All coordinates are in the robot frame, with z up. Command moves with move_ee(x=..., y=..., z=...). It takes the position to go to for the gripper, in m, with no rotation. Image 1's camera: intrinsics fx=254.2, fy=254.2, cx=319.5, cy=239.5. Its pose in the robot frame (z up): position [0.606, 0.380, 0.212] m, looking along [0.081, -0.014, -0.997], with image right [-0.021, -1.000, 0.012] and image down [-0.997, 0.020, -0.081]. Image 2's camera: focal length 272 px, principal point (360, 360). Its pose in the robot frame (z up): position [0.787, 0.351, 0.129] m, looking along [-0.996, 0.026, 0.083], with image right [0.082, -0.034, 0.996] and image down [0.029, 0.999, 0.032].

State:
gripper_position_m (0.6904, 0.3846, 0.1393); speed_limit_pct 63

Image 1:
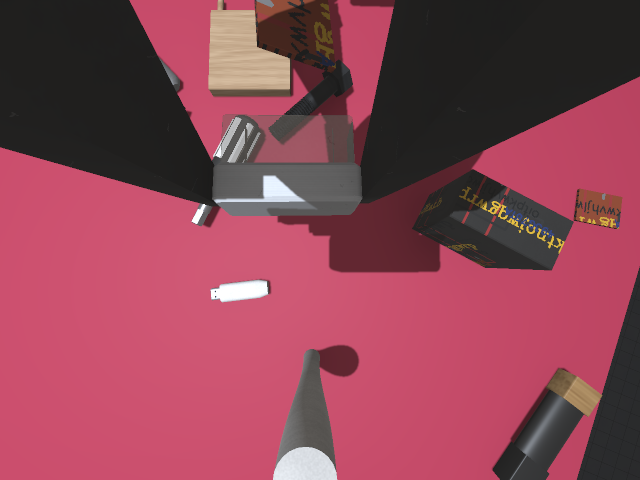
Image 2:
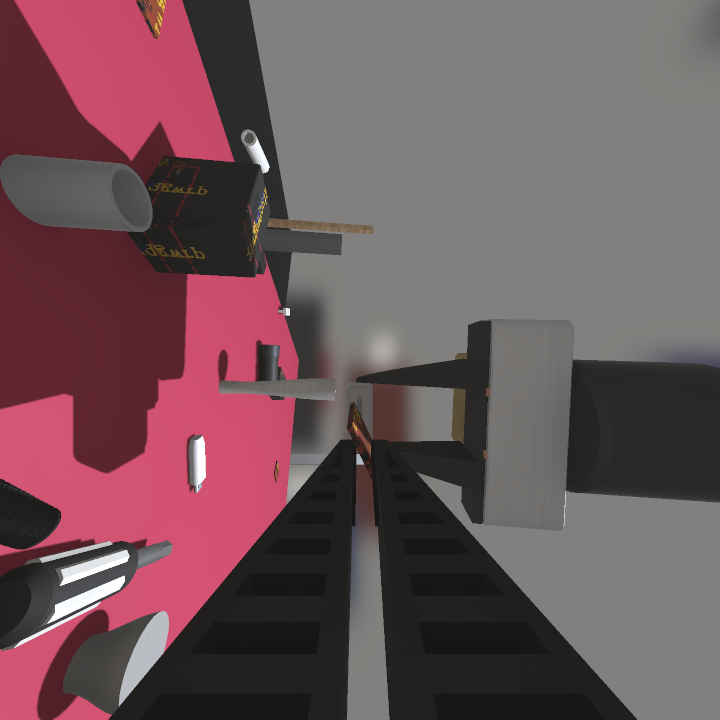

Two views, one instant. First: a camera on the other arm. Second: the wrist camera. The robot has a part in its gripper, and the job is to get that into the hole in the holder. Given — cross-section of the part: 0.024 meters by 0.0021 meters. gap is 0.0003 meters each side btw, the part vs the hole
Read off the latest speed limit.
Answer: 63%
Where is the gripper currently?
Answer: (0.6904, 0.3846, 0.1393)
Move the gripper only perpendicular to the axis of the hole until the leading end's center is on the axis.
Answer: move_ee(x=0.6903, y=0.3875, z=0.1375)
